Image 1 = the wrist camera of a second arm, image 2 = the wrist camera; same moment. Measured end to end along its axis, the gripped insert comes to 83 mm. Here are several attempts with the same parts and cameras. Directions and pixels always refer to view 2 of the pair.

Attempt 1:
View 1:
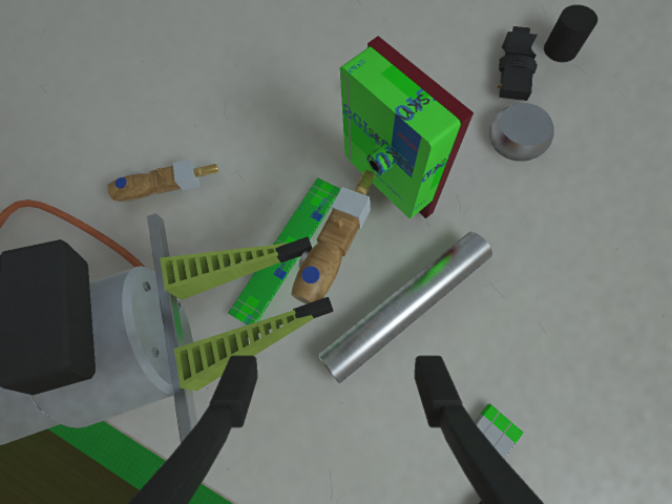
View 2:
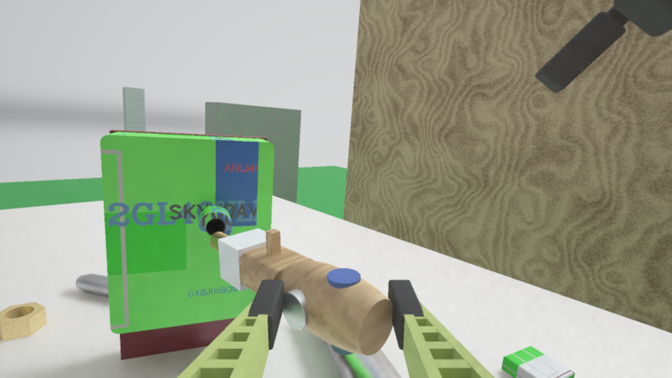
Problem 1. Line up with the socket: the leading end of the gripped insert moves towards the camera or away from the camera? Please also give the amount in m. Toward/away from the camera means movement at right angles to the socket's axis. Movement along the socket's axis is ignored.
0.0042 m towards

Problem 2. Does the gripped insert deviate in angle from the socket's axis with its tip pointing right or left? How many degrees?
24° left

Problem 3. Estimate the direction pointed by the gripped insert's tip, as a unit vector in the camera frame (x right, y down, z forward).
[-0.71, -0.16, 0.68]

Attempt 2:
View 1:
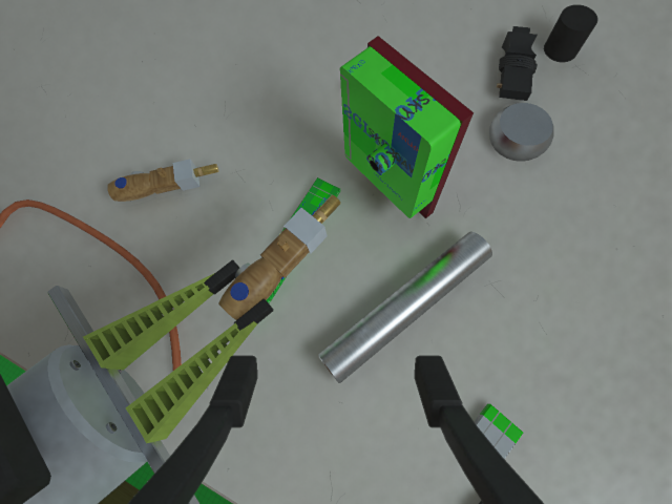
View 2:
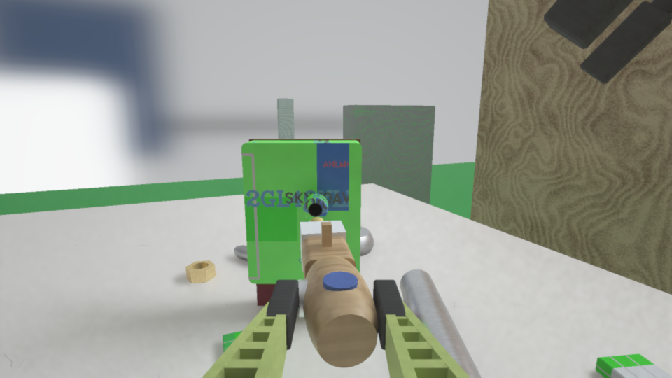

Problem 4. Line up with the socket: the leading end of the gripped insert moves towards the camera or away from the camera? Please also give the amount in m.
0.0022 m away

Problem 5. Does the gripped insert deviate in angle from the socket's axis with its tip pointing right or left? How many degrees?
8° left

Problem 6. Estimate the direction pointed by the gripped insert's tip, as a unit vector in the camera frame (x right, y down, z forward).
[-0.14, -0.24, 0.96]

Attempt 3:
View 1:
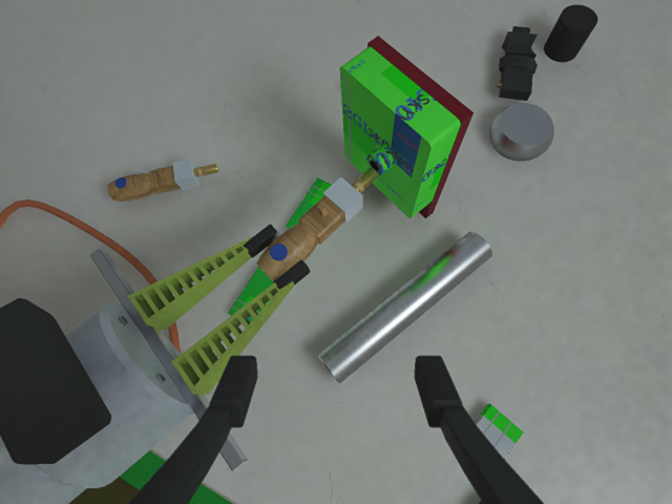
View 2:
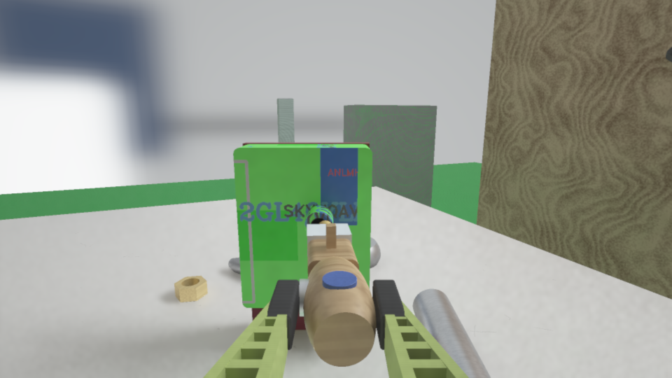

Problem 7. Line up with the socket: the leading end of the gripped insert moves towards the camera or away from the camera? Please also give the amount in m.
0.0005 m away

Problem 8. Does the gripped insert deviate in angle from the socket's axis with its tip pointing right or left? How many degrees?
5° left

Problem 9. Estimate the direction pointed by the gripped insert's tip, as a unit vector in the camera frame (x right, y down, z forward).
[-0.08, -0.21, 0.97]
